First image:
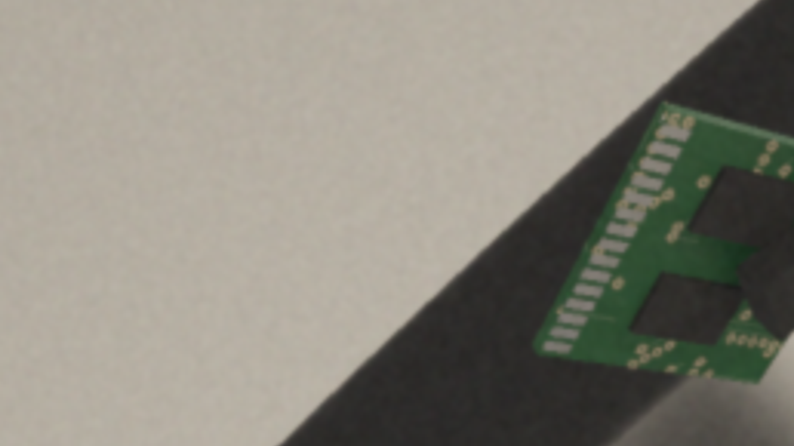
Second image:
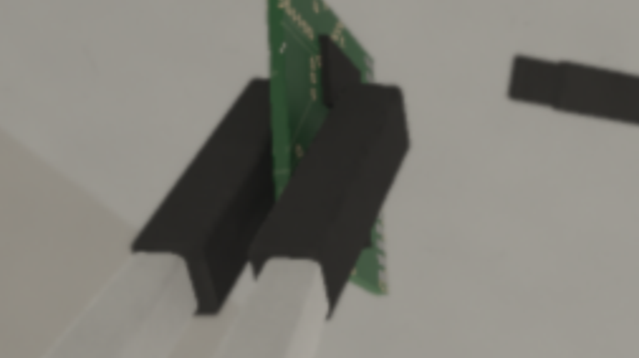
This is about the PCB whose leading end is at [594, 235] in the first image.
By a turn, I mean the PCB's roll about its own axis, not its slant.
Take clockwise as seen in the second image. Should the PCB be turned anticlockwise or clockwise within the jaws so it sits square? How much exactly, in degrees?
Clockwise, 9 degrees
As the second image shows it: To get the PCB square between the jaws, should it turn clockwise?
Yes
